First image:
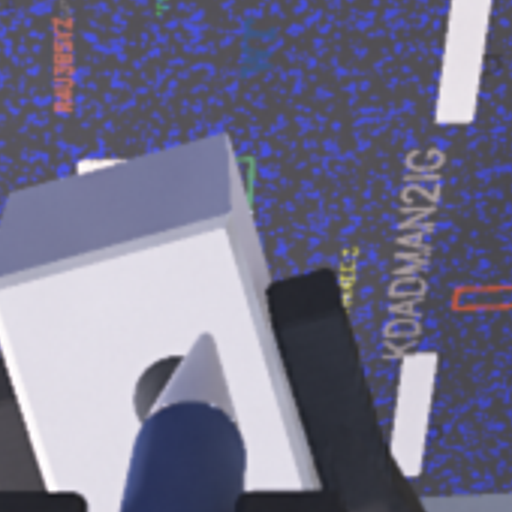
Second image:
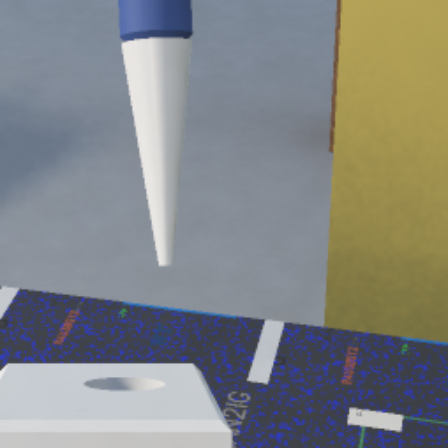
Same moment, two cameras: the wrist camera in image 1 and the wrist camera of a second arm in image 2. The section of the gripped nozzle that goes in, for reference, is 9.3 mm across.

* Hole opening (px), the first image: (180, 399)
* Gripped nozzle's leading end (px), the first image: (205, 341)
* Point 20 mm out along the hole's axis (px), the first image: (178, 475)
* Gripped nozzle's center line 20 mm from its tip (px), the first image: (195, 413)
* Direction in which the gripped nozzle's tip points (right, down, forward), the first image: [0.06, -0.20, 0.98]
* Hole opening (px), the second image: (124, 383)
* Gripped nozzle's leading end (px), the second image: (166, 265)
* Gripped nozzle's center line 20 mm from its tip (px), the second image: (159, 112)
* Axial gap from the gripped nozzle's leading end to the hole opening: 14 mm
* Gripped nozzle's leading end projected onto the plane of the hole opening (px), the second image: (166, 370)
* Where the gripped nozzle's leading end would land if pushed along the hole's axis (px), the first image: (205, 296)

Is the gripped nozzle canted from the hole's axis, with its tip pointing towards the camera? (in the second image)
Yes

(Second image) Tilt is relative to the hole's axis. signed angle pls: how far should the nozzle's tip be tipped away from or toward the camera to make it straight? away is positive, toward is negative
+2°

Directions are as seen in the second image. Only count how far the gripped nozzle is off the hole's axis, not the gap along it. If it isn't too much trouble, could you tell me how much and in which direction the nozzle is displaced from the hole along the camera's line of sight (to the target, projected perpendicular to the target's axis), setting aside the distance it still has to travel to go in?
10 mm away from the camera

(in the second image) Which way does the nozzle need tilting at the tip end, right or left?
Left

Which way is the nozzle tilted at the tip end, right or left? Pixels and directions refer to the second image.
Right
